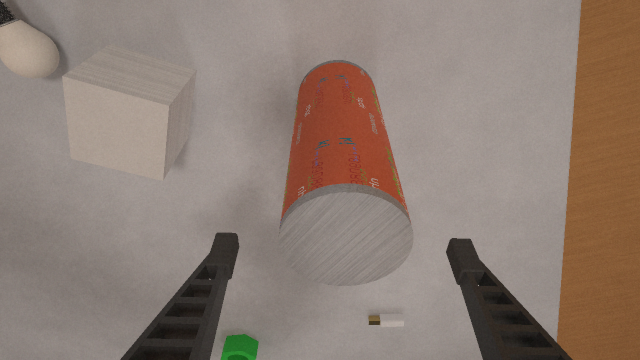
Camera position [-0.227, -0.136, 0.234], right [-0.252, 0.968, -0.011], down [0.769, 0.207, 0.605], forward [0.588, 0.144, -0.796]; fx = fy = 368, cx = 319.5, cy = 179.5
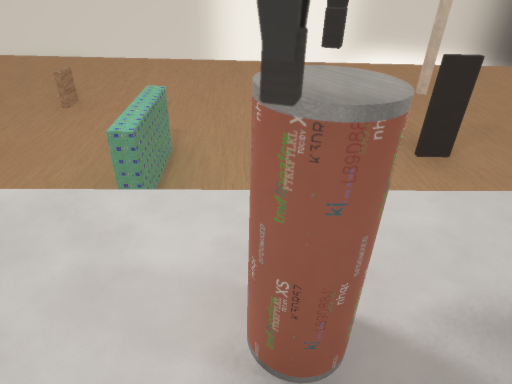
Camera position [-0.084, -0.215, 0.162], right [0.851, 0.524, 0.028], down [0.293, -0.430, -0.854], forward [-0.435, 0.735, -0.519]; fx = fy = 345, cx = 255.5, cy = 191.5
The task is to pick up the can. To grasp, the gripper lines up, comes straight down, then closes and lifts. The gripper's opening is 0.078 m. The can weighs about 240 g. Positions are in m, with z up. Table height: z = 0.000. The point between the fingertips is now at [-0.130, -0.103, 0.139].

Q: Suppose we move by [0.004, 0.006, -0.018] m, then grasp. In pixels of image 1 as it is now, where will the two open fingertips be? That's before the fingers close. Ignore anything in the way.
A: [260, 217] and [444, 222]

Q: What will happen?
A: It's held firmly, and lifts cleanly.

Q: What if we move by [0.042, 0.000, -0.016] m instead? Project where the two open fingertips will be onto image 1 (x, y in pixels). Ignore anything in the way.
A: [234, 274] and [398, 278]

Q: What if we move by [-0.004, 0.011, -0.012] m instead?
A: [272, 214] and [468, 219]

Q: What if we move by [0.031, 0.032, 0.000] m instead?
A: [303, 301] and [482, 305]

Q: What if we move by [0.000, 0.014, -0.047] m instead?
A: [285, 174] and [447, 178]
